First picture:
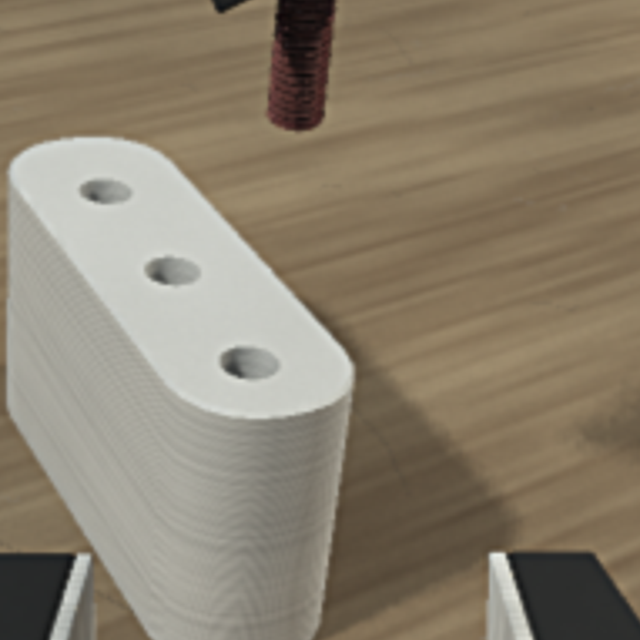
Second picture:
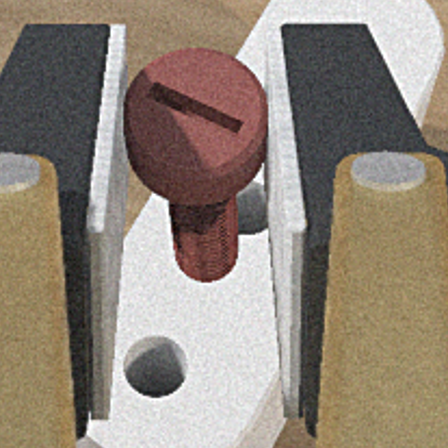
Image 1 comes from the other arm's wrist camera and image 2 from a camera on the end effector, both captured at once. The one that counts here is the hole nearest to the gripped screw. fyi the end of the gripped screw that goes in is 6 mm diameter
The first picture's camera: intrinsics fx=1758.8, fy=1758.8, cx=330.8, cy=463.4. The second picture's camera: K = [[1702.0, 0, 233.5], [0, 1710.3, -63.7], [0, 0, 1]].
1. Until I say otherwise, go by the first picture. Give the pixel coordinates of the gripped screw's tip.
(294, 117)

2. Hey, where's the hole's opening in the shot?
(249, 362)

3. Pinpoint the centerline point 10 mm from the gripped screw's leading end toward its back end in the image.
(304, 27)

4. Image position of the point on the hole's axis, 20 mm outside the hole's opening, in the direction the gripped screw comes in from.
(266, 198)

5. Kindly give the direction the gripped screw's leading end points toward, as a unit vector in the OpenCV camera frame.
[-0.10, 0.75, 0.65]

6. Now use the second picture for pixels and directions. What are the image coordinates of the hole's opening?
(155, 366)

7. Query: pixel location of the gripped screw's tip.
(206, 253)

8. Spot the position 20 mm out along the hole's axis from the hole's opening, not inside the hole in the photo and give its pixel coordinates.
(161, 287)

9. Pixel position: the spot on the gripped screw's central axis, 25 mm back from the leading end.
(196, 131)

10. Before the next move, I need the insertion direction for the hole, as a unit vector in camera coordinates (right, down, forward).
[-0.06, 0.58, 0.82]

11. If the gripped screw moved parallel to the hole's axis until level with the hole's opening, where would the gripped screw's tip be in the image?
(193, 366)

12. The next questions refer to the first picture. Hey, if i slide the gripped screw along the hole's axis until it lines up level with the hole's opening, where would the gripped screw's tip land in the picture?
(269, 349)

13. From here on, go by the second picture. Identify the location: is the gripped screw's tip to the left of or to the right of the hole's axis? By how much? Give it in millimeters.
right, 3.9 mm

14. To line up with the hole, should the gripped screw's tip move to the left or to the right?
left

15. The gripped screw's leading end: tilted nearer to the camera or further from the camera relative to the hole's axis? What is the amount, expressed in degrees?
further, 3°

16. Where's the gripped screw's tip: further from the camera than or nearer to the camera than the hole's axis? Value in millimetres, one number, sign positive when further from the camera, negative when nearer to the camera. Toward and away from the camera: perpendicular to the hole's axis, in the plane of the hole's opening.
+0.4

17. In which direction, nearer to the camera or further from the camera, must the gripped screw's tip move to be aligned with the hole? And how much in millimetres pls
nearer, 0.4 mm

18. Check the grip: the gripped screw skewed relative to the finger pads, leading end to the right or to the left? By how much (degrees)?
right, 2°

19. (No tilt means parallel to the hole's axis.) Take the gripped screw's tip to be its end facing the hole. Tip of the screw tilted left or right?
Right
